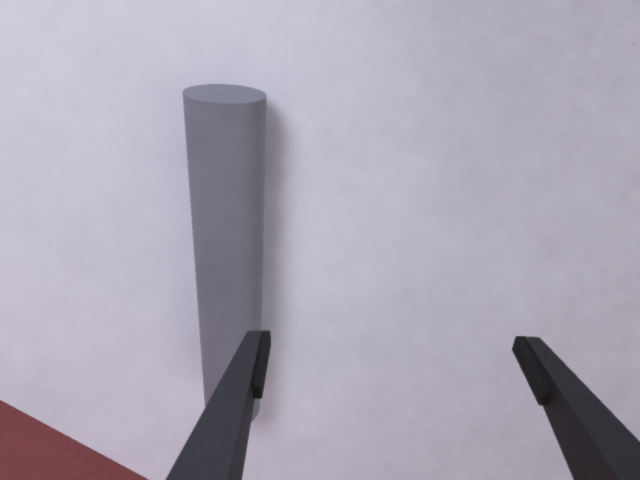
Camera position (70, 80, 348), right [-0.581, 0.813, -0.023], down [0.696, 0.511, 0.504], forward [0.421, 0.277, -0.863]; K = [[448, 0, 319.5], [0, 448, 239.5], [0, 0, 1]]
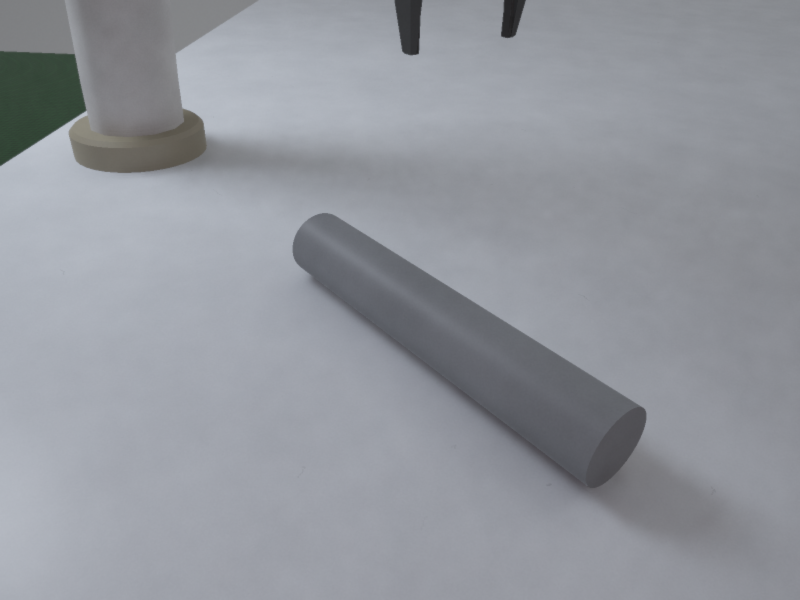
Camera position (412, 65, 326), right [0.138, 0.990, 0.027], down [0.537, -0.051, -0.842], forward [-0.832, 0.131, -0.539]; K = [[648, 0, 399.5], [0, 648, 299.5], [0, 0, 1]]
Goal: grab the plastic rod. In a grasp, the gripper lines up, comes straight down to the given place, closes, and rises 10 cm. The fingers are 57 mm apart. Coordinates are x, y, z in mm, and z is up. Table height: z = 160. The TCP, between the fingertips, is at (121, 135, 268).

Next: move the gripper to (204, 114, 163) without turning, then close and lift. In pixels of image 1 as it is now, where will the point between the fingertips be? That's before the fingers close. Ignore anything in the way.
(229, 273)

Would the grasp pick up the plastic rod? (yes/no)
yes
